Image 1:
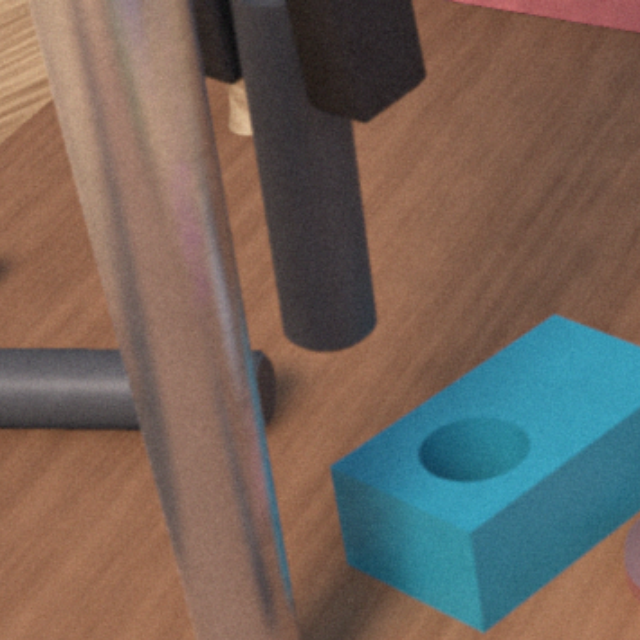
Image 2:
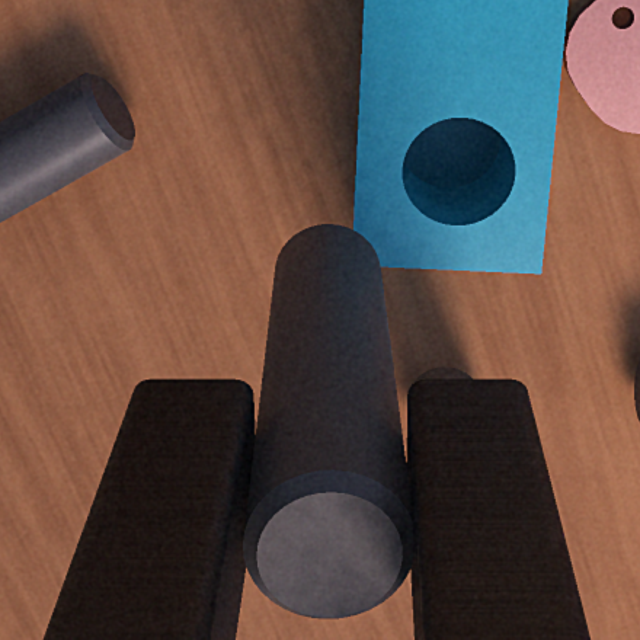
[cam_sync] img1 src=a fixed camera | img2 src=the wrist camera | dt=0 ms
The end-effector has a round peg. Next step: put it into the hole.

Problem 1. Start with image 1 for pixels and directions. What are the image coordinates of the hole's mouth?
(474, 449)

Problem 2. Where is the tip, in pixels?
(331, 330)

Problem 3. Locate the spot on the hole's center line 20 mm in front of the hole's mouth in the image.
(460, 347)

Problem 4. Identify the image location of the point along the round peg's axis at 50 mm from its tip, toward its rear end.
(291, 52)

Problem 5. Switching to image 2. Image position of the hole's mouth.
(458, 172)

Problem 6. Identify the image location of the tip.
(327, 270)

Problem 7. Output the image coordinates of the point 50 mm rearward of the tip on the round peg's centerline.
(329, 472)

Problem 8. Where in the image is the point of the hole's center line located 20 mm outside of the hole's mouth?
(470, 214)

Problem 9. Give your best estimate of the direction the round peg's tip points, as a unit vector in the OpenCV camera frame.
[-0.04, -0.25, 0.97]

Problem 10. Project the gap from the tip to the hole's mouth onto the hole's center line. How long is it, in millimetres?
21.1 mm

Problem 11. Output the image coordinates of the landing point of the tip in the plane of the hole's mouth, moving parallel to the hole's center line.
(332, 219)

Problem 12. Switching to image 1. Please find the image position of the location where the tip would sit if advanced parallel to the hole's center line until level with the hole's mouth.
(349, 436)

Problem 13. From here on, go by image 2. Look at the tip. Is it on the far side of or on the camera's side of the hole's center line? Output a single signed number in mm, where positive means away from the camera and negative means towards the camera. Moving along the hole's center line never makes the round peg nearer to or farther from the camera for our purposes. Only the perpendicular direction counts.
6.4

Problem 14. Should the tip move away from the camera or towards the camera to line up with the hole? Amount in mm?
Towards, 6.4 mm

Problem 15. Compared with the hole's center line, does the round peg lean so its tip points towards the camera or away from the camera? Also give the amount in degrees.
Towards, 0.3 degrees

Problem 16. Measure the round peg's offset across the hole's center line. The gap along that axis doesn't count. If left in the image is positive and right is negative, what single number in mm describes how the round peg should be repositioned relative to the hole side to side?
-21.5 mm

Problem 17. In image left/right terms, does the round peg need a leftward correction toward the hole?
No

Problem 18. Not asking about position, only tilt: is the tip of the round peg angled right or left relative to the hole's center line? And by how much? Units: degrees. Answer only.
Left, 2.2 degrees

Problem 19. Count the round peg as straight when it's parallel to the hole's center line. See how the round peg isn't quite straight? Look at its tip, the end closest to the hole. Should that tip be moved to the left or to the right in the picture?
Right

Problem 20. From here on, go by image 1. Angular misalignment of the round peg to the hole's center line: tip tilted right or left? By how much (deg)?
Left, 1.4 degrees

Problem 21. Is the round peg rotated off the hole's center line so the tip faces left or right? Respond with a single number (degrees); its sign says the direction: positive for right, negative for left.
-1.4
